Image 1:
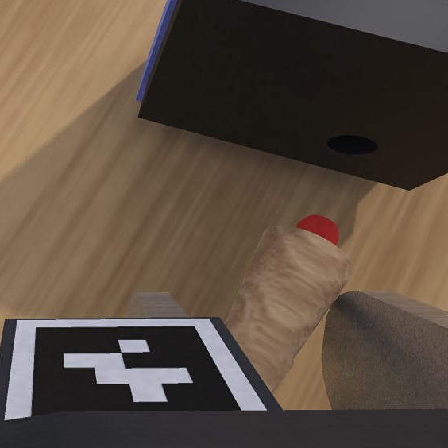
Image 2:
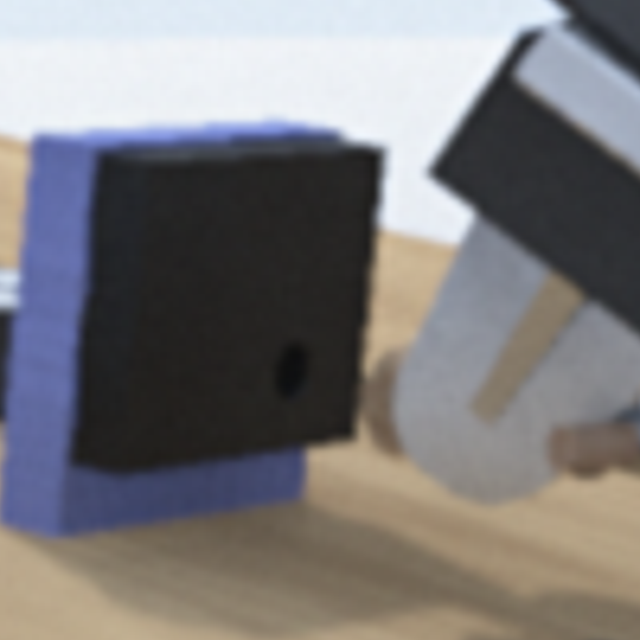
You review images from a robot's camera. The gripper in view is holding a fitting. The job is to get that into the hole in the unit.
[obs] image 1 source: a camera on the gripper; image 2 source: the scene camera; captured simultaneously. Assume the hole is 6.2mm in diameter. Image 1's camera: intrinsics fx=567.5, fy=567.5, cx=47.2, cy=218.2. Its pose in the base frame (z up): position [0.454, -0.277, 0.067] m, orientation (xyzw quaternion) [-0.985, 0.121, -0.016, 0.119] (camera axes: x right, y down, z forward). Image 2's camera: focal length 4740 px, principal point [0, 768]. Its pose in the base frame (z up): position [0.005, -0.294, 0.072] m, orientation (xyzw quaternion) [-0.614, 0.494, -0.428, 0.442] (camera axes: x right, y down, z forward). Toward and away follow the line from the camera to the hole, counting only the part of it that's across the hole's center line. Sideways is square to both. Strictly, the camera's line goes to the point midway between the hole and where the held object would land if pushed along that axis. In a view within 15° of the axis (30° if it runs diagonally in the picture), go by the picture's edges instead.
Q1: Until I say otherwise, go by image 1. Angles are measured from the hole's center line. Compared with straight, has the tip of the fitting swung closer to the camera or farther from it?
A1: farther

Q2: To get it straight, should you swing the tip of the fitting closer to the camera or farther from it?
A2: closer
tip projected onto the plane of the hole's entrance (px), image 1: [336, 143]
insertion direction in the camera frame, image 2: [-0.78, -0.22, 0.59]
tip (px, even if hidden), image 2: [377, 395]
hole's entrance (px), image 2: [293, 371]
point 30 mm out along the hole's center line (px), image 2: [532, 421]
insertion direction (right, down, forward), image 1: [0.28, -0.93, 0.23]
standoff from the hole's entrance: 12.0 mm
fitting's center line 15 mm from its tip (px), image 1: [271, 316]
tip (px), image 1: [322, 224]
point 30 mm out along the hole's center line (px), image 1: [313, 360]
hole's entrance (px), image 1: [351, 146]
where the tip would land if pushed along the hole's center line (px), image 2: [283, 375]

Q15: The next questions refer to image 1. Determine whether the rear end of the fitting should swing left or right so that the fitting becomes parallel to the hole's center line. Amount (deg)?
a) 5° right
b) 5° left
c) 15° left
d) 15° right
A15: d

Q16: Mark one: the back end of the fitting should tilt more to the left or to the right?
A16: right
